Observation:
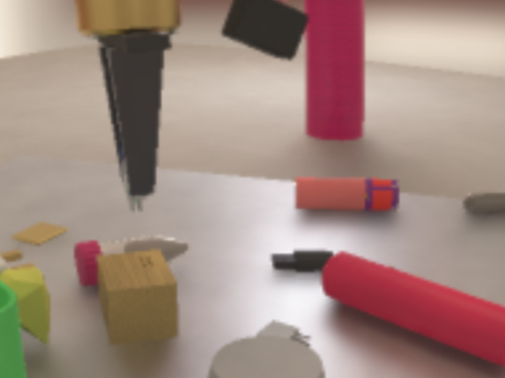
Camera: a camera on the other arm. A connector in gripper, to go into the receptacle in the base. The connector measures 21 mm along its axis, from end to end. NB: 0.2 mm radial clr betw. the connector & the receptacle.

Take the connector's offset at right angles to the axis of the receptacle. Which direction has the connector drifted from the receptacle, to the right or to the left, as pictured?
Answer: It has drifted to the left.
